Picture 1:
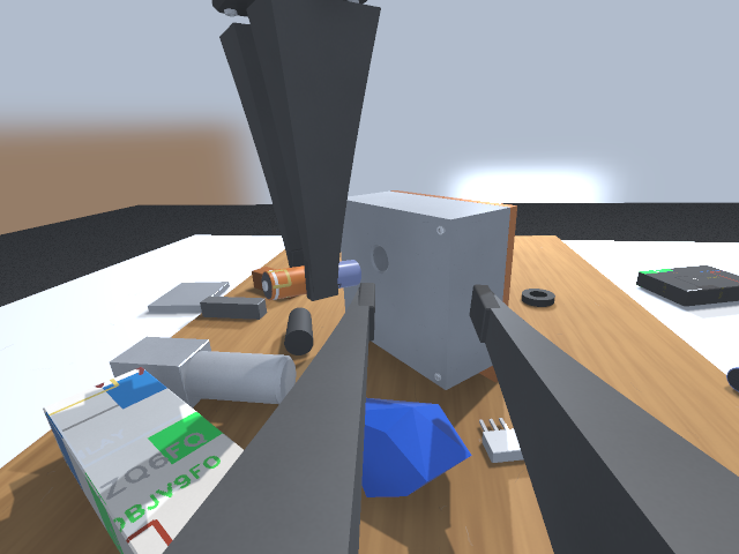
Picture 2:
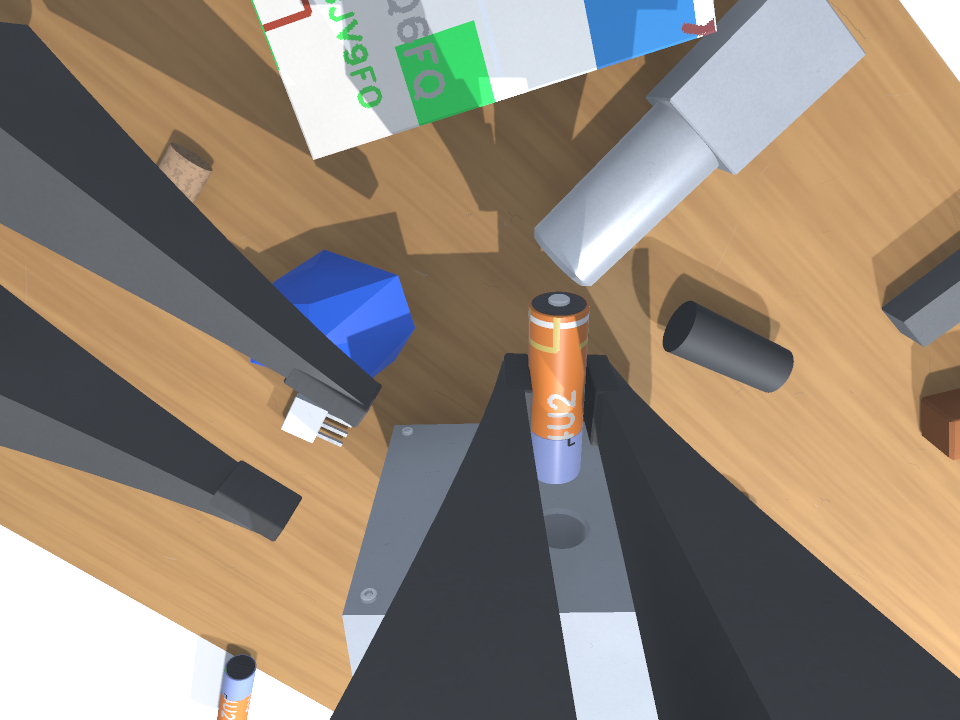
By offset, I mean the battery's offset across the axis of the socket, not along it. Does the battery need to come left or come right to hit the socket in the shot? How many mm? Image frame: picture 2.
Right, 1.9 mm
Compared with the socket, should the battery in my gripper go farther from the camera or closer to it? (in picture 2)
It should go closer to the camera.
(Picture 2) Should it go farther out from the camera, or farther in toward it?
Farther in toward the camera, 3.4 mm.
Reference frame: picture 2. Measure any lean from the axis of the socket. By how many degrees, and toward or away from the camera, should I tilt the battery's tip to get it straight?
6 degrees, toward the camera.
